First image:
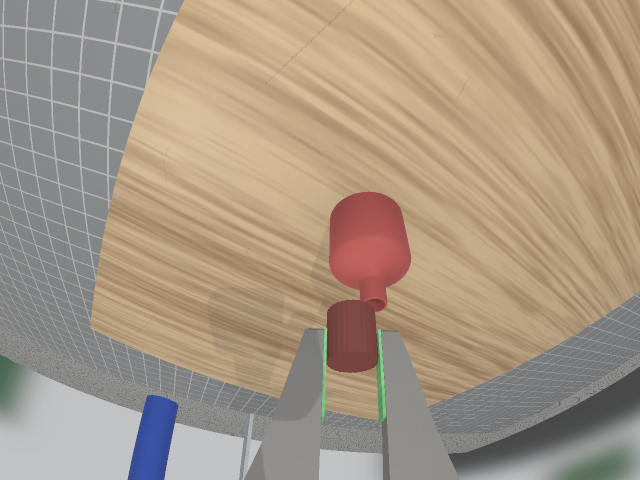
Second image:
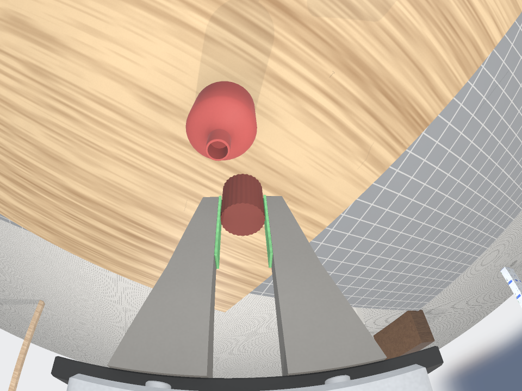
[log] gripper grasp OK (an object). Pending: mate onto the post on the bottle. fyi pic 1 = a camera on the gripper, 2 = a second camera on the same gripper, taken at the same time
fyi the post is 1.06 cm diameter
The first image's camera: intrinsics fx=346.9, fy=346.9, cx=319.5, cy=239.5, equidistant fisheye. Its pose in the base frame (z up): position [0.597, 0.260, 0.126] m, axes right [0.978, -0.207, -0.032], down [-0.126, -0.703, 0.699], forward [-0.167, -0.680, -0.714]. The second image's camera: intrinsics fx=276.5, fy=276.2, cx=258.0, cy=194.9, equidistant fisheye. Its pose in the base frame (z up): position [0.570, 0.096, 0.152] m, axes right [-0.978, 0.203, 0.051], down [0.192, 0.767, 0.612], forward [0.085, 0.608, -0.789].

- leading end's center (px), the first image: [351, 313]
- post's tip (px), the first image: [374, 305]
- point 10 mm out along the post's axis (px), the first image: [375, 327]
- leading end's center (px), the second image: [242, 190]
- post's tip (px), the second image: [217, 150]
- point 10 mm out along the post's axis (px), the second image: [215, 162]
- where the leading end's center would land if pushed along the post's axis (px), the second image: [242, 174]
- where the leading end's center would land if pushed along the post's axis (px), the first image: [350, 285]

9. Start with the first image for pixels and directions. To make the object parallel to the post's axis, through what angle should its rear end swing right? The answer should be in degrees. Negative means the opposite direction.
0

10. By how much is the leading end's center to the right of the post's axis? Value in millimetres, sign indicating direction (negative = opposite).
-8.4

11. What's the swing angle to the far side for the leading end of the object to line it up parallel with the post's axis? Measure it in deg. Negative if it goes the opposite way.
+1

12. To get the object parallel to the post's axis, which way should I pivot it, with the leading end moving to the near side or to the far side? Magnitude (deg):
far side, 1 degree

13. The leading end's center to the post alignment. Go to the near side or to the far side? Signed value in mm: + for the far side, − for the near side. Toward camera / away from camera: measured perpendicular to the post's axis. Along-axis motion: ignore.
+13.6

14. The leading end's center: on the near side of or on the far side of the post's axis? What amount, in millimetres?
near side, 13.6 mm
